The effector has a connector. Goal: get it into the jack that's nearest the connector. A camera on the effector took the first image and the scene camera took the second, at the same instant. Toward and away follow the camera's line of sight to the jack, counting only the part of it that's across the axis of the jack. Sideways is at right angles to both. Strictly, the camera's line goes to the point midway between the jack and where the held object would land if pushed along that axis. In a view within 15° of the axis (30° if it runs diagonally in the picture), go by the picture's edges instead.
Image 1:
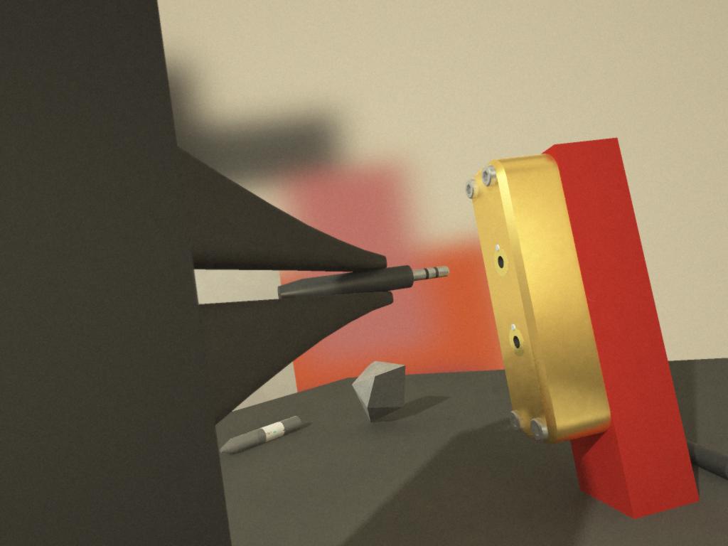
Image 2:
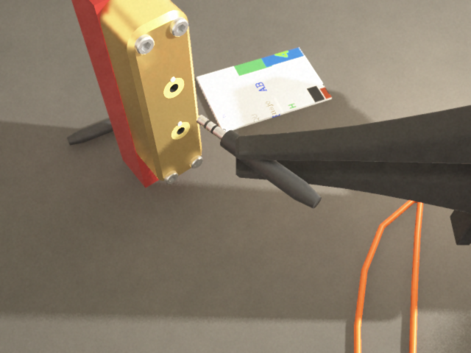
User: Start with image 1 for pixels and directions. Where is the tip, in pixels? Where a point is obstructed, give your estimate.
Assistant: (447, 270)
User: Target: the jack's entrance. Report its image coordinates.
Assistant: (500, 262)
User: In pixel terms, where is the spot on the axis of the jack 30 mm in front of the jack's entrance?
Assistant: (413, 275)
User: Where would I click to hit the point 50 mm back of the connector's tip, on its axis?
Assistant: (295, 292)
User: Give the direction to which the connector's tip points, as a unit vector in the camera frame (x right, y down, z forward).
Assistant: [0.93, -0.13, 0.35]
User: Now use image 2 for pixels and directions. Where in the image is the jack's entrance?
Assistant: (174, 88)
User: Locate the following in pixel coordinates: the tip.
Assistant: (198, 118)
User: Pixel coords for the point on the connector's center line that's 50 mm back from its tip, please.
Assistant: (306, 195)
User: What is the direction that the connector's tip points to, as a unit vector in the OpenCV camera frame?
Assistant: [-0.74, -0.55, 0.38]
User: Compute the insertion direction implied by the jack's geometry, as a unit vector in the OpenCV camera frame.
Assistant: [-0.61, -0.65, 0.45]
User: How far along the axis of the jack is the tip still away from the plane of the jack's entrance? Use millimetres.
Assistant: 18.2 mm
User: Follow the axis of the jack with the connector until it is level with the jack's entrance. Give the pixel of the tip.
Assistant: (171, 89)
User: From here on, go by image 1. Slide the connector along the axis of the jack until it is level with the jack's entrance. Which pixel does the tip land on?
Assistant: (499, 262)
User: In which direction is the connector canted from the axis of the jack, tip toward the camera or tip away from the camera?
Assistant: Away
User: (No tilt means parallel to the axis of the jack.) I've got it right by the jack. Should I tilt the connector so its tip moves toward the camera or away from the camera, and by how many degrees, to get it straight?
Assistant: Tip toward the camera, 10°
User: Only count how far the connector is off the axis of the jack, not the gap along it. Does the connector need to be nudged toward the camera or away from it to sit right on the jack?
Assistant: Toward it
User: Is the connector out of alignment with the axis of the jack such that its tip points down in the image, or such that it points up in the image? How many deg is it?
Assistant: Down, 1 degree
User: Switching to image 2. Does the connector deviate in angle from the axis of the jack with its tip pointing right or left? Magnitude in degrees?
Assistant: Left, 9 degrees
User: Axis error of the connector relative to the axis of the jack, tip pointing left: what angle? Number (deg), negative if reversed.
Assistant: 9
